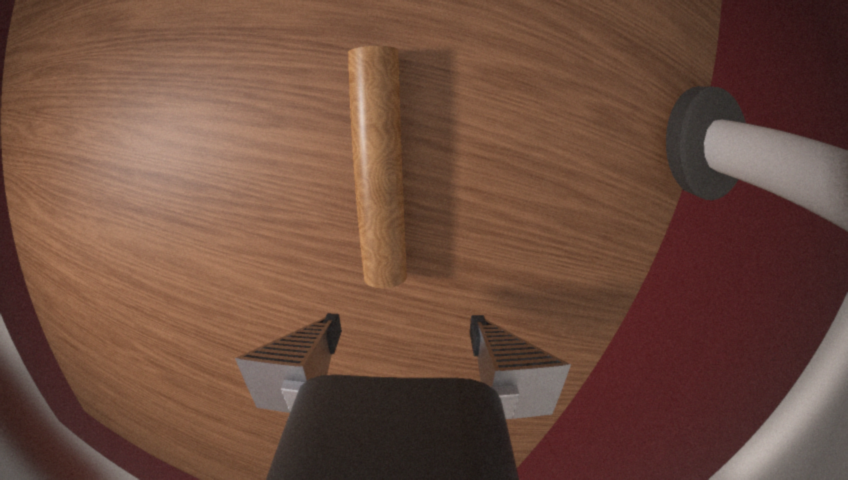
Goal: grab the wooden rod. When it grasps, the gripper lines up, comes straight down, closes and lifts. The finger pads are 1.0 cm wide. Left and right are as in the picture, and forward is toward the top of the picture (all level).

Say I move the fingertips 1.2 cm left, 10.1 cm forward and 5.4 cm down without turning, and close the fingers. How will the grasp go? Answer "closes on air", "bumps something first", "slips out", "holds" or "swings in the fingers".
holds
